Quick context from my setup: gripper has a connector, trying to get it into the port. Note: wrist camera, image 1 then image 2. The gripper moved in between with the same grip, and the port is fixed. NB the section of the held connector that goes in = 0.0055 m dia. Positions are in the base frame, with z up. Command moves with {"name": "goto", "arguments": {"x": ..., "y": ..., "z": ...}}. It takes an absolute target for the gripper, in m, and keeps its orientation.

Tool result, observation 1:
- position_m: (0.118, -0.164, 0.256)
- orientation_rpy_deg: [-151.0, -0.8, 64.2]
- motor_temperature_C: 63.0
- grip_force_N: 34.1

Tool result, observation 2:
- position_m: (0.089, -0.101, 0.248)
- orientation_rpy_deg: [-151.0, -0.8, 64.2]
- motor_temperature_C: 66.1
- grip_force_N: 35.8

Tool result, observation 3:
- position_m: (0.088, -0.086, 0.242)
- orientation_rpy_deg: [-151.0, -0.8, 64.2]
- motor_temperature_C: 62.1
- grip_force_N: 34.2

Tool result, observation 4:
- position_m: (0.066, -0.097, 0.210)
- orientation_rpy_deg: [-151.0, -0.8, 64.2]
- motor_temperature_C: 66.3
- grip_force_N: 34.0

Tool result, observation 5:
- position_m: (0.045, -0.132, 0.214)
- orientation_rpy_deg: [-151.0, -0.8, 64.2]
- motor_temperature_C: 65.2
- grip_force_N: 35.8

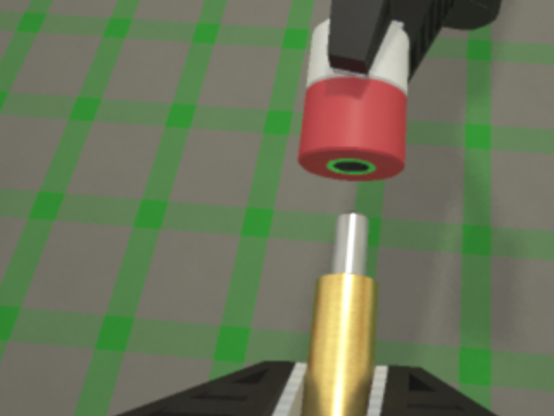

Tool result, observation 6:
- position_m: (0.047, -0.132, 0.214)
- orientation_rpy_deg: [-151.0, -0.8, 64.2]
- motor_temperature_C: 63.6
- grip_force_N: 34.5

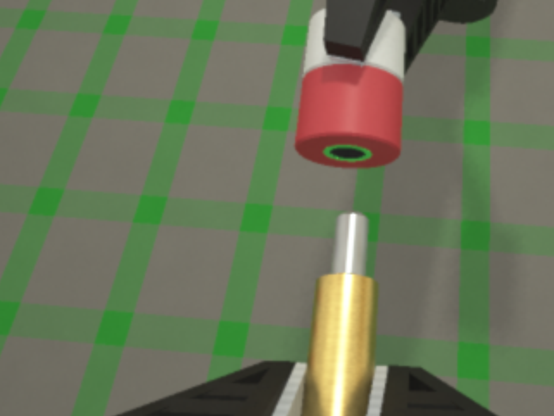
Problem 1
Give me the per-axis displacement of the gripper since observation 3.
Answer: (-0.041, -0.046, -0.028)

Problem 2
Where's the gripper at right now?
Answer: (0.047, -0.132, 0.214)
